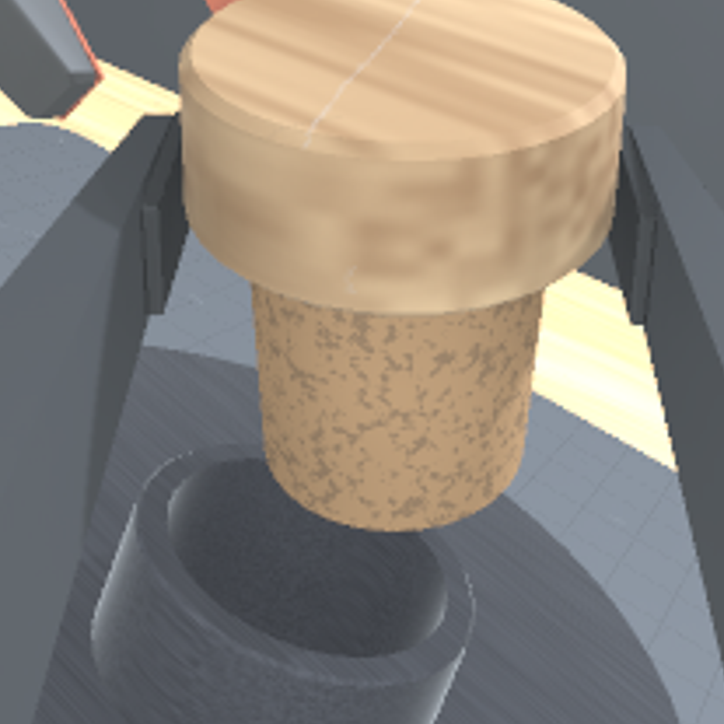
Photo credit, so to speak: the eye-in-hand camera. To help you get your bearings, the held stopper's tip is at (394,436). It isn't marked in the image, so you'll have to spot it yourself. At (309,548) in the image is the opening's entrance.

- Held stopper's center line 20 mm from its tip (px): (398,262)
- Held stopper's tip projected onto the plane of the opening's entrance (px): (354,535)
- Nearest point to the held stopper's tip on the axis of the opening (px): (350,445)
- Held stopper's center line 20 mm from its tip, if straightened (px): (467,256)
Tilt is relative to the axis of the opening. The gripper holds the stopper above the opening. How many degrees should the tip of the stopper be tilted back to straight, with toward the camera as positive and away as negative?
+14°
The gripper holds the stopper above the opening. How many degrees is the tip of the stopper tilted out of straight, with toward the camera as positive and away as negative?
-14°
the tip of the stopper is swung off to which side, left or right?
right
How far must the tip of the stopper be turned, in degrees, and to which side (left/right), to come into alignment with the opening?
17 degrees, left
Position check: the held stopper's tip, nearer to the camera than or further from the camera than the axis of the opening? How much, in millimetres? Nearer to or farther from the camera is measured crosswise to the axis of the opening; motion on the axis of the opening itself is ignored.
5.2 mm further
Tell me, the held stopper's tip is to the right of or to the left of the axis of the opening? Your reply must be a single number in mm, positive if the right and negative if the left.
3.6
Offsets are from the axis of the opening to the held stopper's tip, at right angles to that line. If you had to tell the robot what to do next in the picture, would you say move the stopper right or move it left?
I'd say move it left.
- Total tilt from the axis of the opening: 22°
